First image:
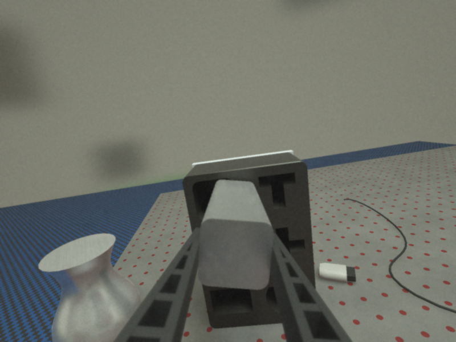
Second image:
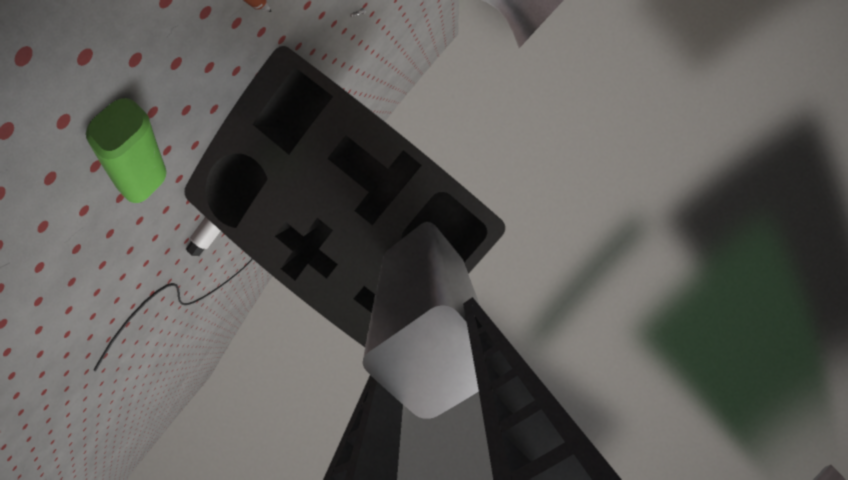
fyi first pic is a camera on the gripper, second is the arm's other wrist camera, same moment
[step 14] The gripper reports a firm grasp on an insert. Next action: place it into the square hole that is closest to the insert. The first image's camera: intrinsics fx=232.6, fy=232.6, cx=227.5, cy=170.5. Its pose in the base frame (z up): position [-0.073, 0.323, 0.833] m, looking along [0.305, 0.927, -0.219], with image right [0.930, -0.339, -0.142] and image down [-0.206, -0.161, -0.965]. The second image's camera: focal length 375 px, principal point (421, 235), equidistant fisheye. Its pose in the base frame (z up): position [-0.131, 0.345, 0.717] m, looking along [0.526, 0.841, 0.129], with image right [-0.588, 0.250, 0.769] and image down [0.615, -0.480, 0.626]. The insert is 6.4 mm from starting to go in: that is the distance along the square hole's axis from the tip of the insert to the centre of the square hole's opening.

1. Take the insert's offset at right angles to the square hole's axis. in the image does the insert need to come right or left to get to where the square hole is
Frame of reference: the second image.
right

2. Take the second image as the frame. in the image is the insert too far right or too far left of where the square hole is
too far left

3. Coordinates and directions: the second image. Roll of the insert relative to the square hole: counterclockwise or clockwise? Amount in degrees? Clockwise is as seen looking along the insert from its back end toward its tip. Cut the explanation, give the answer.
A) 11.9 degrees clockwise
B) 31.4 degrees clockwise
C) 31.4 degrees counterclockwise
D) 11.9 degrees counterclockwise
A

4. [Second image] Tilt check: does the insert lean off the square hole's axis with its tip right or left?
left

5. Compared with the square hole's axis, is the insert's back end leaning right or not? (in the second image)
yes

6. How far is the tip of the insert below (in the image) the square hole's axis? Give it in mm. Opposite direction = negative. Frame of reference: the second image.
15

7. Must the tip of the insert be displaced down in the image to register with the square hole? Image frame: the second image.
no

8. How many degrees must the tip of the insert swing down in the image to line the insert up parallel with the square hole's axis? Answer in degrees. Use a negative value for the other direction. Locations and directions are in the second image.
4.1

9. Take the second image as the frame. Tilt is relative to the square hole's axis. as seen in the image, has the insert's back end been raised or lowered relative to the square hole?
it's been lowered.
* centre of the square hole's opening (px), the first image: (214, 199)
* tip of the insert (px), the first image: (234, 199)
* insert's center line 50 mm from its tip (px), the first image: (234, 217)
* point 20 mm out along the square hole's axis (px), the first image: (212, 207)
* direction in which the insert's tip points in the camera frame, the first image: [0.02, -0.15, 0.99]
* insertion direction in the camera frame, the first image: [0.04, -0.23, 0.97]
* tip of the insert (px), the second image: (423, 261)
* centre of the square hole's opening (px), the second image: (444, 235)
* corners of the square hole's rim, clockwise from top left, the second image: (440, 186), (492, 230), (448, 280), (396, 239)
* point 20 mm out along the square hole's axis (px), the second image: (446, 242)
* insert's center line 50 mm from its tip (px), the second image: (427, 298)
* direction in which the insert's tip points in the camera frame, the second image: [-0.03, -0.28, 0.96]
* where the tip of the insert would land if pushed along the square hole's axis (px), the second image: (423, 258)
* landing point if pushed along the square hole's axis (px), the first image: (234, 197)

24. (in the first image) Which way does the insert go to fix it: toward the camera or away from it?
Away from the camera, 6 mm.

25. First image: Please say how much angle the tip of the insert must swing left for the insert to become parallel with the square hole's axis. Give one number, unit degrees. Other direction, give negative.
-0.5
